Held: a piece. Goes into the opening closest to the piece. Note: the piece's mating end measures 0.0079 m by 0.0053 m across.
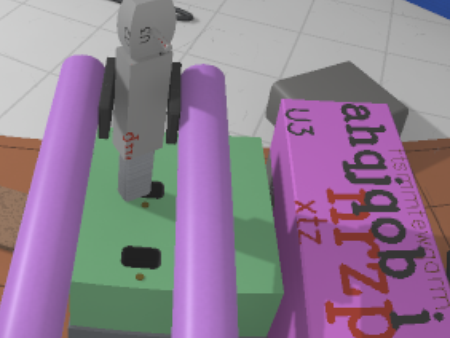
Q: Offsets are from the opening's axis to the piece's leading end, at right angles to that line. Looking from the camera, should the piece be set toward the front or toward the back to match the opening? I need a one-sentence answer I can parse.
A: It should be set toward the back.
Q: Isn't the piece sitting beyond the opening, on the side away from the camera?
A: No
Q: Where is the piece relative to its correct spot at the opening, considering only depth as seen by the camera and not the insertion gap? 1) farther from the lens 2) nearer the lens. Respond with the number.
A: 2
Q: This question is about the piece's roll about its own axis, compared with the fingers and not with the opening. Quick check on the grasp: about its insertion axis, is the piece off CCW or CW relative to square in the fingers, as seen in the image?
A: CCW
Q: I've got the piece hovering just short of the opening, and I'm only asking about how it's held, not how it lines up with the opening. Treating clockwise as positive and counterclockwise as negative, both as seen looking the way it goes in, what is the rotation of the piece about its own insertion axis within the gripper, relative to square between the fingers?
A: -32°
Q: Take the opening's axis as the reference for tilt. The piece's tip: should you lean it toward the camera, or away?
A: toward
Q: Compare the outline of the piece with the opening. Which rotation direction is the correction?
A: Clockwise
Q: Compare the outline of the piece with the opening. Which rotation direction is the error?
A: Counterclockwise
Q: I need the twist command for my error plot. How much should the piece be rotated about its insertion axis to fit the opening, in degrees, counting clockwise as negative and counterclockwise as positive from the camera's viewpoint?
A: -32°
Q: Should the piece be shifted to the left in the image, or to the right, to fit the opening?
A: It should be shifted to the right.
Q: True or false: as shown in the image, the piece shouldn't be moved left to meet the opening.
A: True
